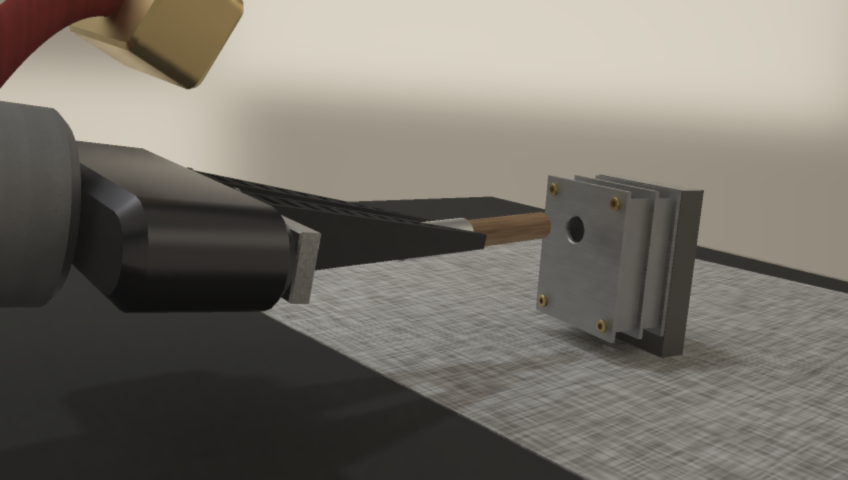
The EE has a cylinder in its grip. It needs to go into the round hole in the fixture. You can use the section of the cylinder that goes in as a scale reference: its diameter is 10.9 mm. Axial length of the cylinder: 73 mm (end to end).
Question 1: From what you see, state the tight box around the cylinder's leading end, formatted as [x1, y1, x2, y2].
[535, 214, 550, 236]
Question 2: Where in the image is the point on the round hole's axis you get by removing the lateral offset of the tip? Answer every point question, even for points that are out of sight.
[542, 230]
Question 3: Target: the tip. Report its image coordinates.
[542, 225]
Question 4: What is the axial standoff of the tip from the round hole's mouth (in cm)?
1.7
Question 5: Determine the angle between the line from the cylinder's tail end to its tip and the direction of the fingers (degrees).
8.6
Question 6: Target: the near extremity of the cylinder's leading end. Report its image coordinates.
[550, 224]
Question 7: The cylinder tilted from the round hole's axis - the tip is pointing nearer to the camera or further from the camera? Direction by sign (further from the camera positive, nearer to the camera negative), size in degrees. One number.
7.7
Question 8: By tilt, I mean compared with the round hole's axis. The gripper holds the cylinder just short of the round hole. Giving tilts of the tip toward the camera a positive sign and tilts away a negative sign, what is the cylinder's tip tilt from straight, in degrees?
-7.7°
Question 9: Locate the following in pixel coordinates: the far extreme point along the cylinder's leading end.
[535, 225]
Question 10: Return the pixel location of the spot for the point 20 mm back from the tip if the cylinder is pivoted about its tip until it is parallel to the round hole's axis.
[502, 226]
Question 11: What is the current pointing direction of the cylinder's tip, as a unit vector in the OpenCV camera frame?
[0.80, -0.10, 0.60]
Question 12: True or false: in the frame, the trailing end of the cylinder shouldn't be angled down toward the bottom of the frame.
True
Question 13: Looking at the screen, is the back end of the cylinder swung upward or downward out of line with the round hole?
downward
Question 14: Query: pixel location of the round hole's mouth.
[574, 229]
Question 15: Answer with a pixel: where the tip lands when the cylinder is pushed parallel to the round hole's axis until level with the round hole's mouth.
[574, 223]
